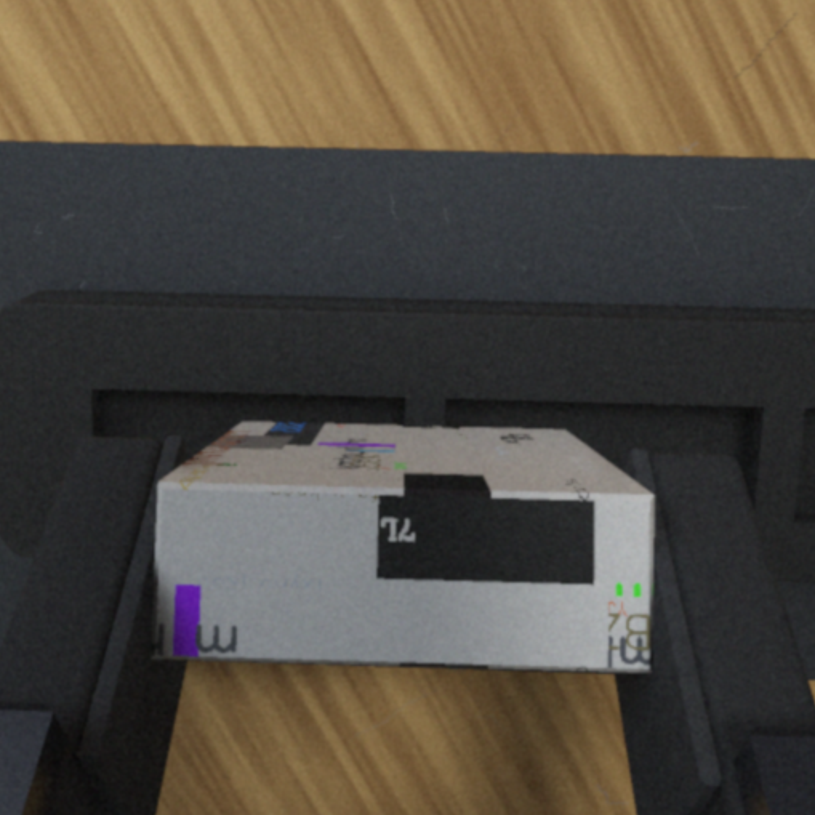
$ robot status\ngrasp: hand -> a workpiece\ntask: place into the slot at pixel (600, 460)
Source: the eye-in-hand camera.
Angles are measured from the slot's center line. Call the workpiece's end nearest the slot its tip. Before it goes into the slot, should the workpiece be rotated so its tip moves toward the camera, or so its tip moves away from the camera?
It should be rotated so its tip moves toward the camera.
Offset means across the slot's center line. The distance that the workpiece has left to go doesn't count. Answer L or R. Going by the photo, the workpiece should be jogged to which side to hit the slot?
R
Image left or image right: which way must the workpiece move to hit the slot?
Image right
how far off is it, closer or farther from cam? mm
closer, 8.3 mm
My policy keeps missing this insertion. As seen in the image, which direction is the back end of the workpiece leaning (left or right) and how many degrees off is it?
Right, 4 degrees
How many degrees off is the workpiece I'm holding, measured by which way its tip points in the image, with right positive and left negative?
-4°
